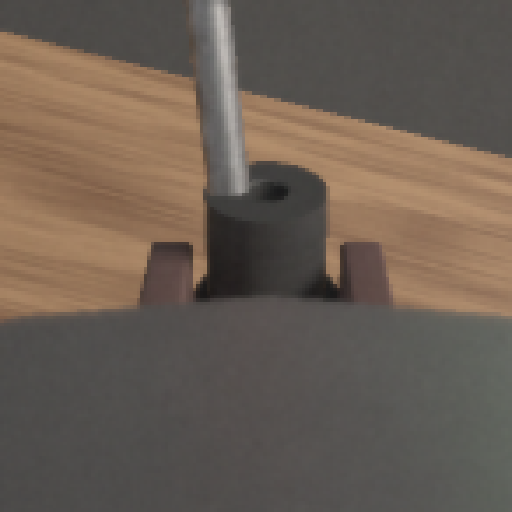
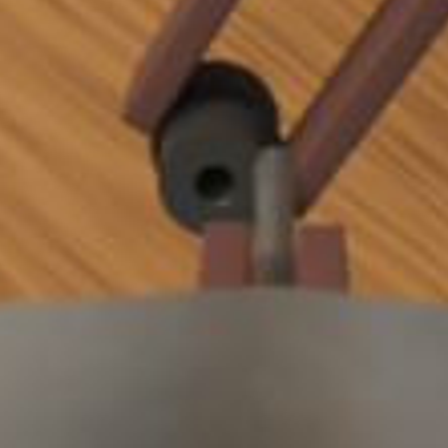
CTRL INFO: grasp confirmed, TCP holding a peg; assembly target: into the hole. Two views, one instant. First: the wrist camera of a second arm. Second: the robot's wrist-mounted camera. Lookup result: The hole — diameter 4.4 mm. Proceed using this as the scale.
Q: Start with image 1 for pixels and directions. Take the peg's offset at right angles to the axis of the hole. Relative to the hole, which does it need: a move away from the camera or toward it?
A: away
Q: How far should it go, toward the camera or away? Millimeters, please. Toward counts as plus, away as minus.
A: -6.8 mm
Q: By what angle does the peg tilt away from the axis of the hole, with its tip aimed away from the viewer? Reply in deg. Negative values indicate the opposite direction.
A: -15
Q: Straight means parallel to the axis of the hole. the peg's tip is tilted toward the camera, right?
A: yes
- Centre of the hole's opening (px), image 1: [266, 190]
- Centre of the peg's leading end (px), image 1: [229, 190]
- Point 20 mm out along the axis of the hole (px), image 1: [266, 3]
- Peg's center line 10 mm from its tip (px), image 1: [217, 87]
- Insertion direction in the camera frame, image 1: [0.00, 0.82, 0.57]
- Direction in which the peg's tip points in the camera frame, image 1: [0.10, 0.94, 0.34]
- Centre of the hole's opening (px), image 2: [215, 185]
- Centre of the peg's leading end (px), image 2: [276, 162]
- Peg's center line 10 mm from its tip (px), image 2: [275, 219]
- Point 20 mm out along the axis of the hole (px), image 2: [214, 257]
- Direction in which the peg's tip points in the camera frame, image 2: [0.03, -0.66, 0.75]
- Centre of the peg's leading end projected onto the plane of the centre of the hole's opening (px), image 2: [275, 151]
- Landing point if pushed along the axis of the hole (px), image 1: [229, 224]
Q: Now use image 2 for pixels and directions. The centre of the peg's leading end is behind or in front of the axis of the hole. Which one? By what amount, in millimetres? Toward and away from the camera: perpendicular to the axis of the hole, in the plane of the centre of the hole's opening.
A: 3.7 mm in front
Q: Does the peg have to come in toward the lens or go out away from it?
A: out
